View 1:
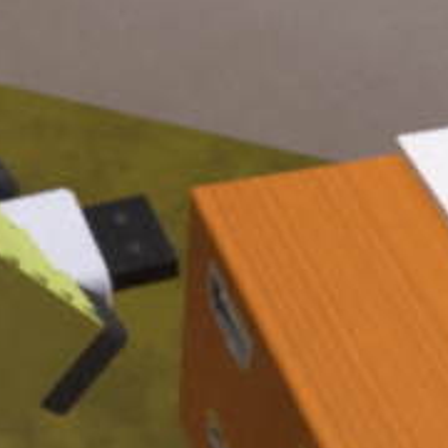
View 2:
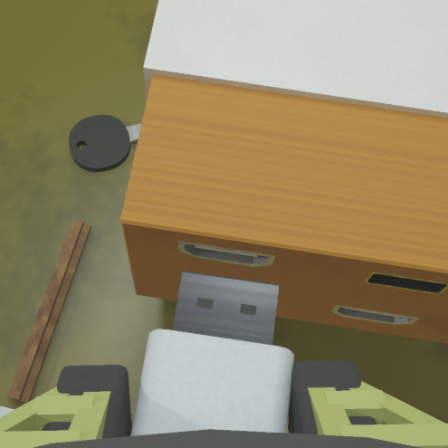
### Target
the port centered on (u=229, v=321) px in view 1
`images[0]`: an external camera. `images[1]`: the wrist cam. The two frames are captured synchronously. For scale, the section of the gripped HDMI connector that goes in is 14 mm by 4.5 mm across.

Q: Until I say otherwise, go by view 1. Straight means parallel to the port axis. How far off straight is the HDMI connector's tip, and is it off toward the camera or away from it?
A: 3°, toward the camera
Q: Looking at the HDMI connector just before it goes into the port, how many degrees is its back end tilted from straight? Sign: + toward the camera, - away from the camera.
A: -3°
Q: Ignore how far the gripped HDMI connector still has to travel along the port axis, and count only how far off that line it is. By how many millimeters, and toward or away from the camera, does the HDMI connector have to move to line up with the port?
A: 12 mm away from the camera.
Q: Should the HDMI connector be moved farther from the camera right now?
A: Yes
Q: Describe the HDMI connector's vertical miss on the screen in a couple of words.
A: Too far up
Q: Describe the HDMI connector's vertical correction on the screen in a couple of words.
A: Move it down
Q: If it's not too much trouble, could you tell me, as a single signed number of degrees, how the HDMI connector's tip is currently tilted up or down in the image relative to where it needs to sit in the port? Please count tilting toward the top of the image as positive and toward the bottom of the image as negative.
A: +3°
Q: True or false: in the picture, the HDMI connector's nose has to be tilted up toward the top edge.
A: False
